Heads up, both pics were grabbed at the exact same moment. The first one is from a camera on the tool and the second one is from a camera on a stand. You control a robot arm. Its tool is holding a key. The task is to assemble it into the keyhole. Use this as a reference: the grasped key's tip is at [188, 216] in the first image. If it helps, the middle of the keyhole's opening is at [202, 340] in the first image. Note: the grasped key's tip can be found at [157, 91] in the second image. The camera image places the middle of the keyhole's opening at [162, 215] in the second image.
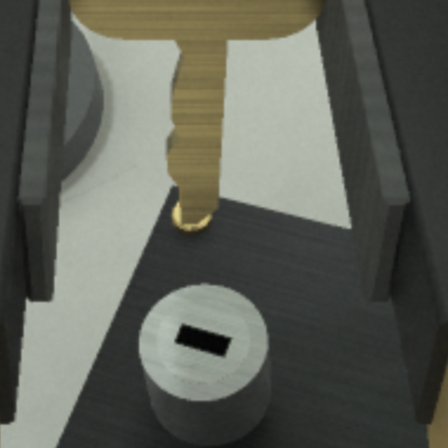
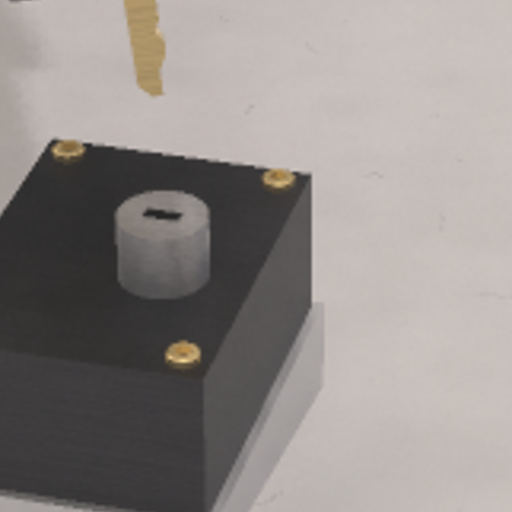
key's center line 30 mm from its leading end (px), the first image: [195, 23]
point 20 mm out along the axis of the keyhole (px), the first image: [190, 259]
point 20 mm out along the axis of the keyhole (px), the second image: [160, 124]
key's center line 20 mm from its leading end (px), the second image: [143, 5]
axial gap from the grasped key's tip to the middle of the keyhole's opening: 0.028 m
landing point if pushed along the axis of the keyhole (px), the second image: [160, 218]
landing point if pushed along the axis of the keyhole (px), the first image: [205, 333]
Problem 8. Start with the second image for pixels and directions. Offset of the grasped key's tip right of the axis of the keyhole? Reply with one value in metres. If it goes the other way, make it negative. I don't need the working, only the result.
0.000
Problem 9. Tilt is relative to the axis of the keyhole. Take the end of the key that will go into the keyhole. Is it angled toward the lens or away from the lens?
Away from the lens
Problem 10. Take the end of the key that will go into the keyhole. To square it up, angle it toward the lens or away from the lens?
Toward the lens
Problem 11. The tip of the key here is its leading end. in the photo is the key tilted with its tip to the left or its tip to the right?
right
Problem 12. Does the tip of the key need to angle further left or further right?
Further left
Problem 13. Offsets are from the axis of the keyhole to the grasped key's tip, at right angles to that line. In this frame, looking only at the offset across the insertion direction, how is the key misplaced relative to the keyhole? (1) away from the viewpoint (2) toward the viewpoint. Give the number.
2
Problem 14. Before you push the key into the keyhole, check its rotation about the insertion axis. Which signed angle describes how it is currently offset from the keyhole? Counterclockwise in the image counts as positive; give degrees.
+22°
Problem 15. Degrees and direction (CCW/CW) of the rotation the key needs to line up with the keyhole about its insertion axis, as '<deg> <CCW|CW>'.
22 CW
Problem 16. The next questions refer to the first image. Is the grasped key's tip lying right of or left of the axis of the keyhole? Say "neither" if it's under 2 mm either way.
neither
